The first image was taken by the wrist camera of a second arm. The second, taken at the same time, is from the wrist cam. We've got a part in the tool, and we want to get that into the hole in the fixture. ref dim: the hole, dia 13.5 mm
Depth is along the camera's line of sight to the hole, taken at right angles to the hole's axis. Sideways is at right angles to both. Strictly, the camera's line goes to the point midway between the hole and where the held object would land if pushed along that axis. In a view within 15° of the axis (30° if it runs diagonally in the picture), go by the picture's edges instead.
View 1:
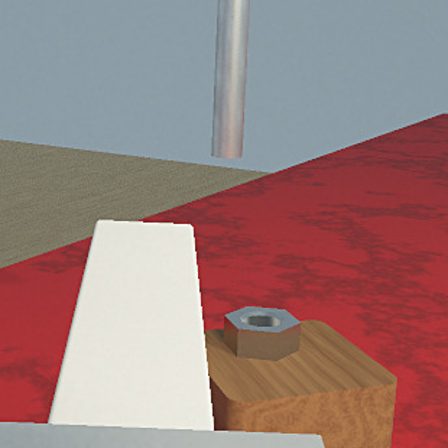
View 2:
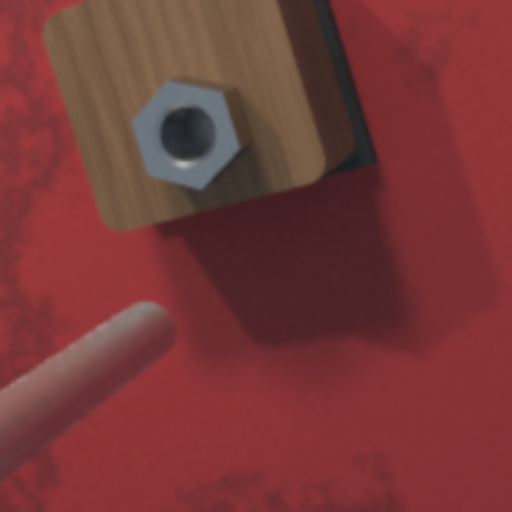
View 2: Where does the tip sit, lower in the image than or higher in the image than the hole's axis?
Lower
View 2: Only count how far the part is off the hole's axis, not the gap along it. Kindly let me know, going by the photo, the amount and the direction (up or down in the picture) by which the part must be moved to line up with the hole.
Up, 33.3 mm
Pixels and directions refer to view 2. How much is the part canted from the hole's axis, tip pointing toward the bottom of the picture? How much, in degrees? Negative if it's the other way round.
0
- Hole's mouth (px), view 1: x=262, y=318
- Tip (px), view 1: x=226, y=155
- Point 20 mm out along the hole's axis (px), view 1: x=264, y=265
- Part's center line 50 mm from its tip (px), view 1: x=233, y=19
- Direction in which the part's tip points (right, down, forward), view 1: [-0.03, 0.96, 0.27]
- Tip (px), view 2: x=148, y=329
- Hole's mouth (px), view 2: x=184, y=135
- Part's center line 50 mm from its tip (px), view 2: x=23, y=419
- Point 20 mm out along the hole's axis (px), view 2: x=151, y=148
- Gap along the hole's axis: 54.0 mm
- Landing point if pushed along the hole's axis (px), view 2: x=237, y=263
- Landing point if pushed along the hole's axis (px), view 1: x=222, y=290
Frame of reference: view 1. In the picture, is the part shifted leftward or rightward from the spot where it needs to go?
It's shifted leftward.
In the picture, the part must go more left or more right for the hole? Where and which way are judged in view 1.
More right
